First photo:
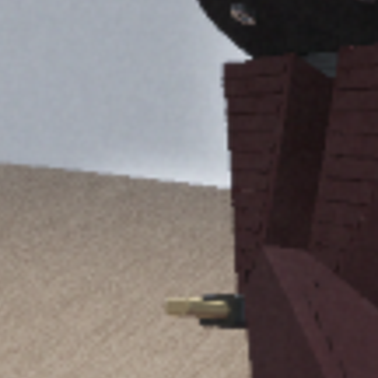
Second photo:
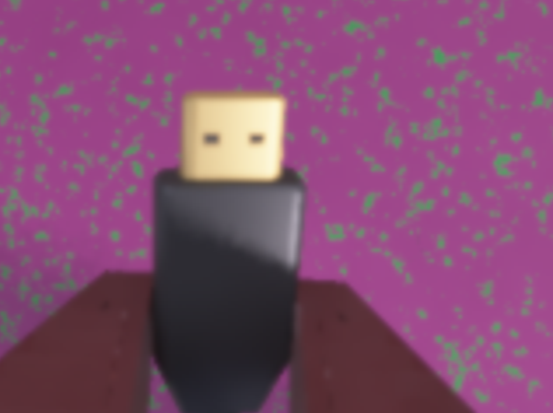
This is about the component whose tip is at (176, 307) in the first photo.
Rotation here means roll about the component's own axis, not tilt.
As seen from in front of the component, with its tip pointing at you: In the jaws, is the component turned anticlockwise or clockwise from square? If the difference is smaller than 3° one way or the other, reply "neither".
Anticlockwise

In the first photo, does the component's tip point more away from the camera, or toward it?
Toward

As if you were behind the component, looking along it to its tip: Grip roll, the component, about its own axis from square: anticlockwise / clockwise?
Clockwise
